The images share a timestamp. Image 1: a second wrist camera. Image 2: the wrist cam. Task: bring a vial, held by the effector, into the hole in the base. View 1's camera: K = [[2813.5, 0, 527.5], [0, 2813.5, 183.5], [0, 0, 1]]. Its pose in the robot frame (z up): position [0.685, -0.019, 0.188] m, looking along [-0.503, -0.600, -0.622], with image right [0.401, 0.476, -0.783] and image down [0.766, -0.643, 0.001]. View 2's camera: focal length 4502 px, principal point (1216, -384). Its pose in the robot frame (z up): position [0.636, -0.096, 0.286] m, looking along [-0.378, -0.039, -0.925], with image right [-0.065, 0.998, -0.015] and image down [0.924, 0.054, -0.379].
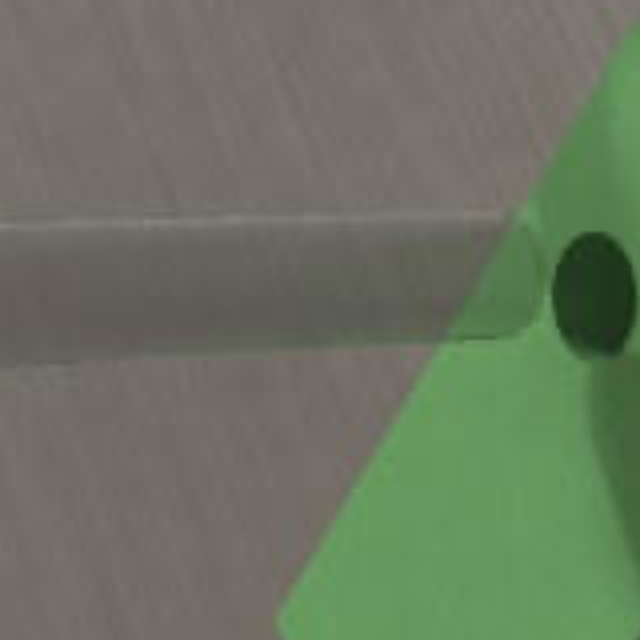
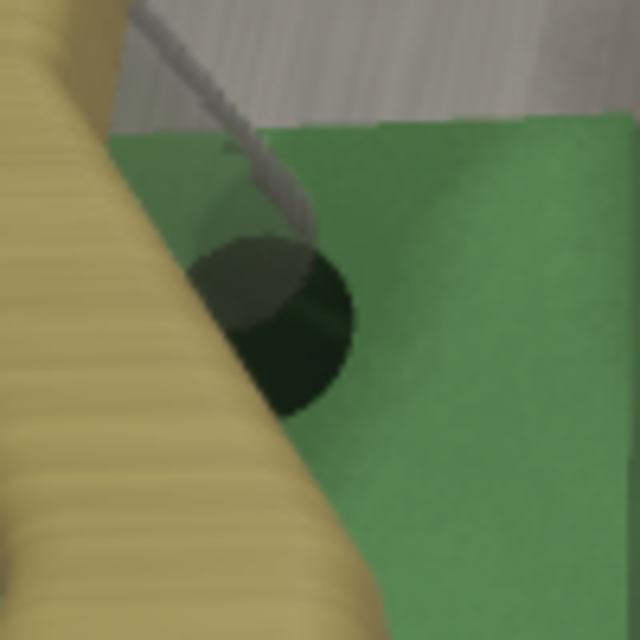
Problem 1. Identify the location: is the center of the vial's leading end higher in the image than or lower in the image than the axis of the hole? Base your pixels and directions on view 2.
Higher

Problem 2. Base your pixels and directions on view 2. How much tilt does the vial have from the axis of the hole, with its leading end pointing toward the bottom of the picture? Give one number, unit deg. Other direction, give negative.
0
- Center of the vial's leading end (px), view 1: (510, 274)
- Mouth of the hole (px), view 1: (593, 297)
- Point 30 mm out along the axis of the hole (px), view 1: (272, 308)
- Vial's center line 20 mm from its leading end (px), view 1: (294, 283)
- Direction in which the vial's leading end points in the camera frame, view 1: [0.79, -0.01, 0.61]
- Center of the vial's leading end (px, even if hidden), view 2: (230, 245)
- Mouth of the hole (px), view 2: (258, 328)
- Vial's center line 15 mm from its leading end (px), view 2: (159, 171)
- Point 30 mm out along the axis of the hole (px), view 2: (126, 183)
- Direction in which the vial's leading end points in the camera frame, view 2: [0.03, 0.38, 0.93]
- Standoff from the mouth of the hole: 6 mm
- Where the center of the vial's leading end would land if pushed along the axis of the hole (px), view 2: (255, 275)
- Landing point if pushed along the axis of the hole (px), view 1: (575, 273)
